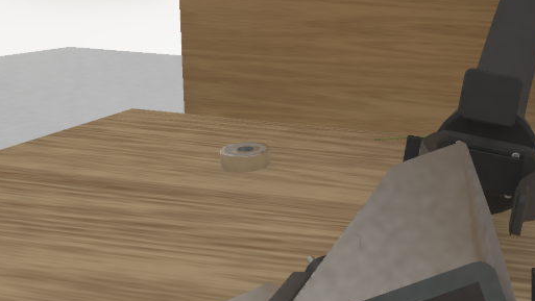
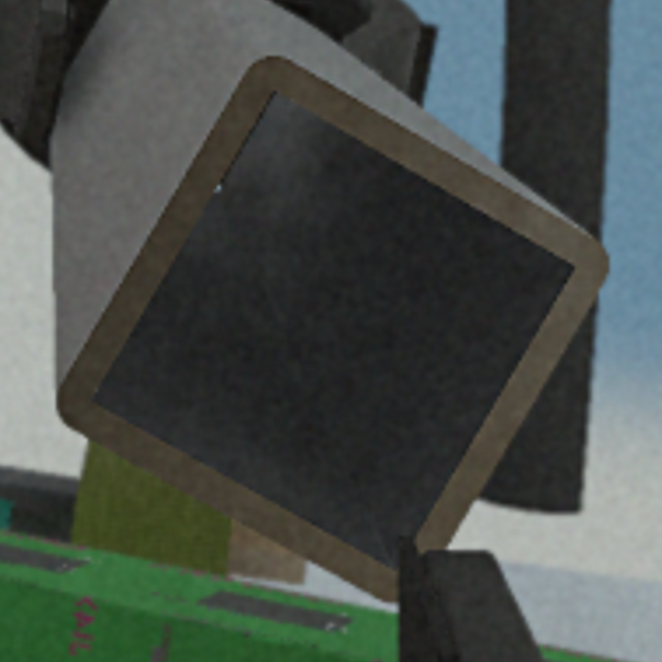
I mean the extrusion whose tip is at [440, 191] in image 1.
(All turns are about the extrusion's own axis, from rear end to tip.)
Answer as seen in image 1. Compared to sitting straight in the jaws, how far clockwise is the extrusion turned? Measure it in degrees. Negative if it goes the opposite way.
-19

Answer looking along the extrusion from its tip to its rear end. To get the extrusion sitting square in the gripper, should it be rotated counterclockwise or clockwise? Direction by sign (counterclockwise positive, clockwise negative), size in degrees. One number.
19

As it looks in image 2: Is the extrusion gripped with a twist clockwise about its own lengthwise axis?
Yes

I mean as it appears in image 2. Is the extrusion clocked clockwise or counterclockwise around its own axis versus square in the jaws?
Clockwise
